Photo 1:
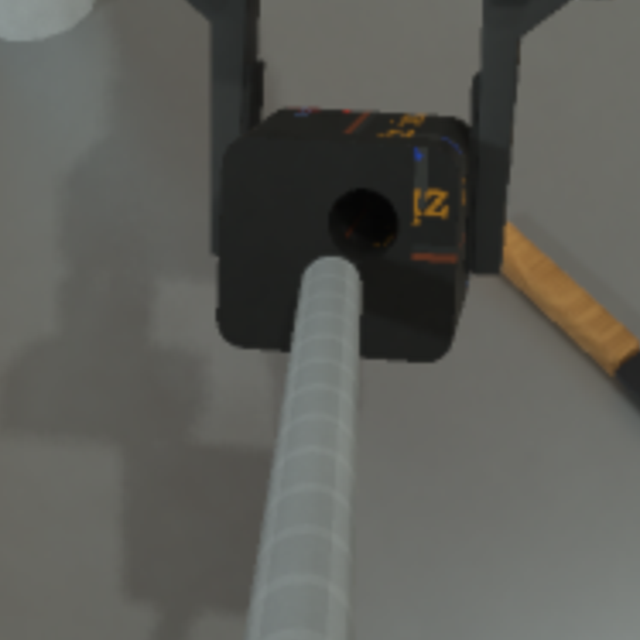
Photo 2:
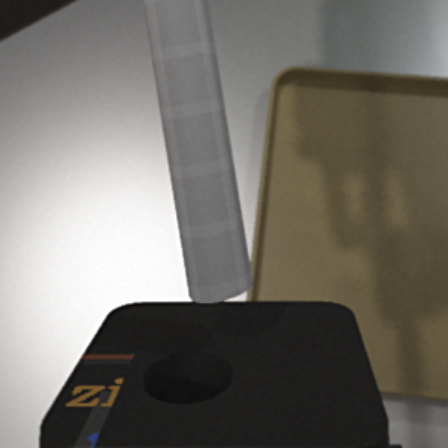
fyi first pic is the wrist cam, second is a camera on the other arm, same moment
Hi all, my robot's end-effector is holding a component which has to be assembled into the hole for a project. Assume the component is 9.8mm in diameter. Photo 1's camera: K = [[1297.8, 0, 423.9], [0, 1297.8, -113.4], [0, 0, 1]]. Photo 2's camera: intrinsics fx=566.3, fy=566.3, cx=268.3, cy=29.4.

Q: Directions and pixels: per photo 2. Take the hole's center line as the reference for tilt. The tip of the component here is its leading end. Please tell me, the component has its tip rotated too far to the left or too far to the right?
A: Too far to the right.

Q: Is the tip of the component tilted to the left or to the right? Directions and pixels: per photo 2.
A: The tip is tilted to the right.

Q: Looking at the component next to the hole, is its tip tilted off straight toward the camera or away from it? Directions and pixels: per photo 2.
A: Its tip is tilted off toward the camera.

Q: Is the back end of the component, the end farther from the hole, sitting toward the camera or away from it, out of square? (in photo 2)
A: Away from it

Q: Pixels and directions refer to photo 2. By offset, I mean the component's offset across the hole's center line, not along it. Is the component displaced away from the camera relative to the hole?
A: Yes

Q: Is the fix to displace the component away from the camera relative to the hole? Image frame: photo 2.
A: No
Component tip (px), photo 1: [330, 285]
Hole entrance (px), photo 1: [363, 224]
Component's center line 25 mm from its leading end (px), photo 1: [325, 341]
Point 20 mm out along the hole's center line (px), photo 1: [341, 256]
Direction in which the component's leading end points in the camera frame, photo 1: [-0.04, -0.02, 1.00]
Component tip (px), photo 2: [220, 288]
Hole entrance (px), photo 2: [188, 375]
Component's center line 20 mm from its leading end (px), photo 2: [200, 155]
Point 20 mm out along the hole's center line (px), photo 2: [189, 225]
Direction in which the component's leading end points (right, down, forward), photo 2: [0.16, 0.99, -0.05]
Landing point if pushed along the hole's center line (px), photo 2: [220, 344]
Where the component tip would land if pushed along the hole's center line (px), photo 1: [340, 271]
